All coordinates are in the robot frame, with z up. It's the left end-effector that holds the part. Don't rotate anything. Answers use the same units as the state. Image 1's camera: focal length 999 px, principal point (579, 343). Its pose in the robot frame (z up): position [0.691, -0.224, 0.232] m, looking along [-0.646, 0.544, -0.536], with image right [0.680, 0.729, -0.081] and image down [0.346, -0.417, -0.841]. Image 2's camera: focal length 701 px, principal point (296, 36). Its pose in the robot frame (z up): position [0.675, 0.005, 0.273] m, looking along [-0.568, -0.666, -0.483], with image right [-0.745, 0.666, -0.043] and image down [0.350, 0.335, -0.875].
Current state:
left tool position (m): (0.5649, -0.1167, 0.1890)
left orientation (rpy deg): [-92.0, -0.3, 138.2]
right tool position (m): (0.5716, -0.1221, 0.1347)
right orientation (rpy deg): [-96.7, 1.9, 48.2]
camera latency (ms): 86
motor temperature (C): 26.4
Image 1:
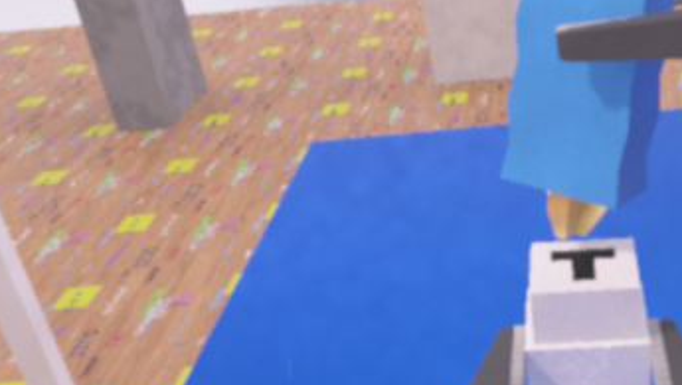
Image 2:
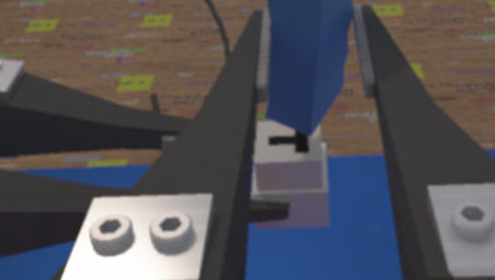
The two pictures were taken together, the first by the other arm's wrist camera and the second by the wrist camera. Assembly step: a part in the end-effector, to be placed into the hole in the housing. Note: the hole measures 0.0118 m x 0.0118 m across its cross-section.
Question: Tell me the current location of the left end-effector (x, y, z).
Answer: (0.5649, -0.1167, 0.1890)
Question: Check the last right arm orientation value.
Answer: [-96.7, 1.9, 48.2]
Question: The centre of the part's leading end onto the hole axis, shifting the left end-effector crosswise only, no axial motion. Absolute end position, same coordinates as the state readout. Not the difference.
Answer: (0.5701, -0.1180, 0.1889)
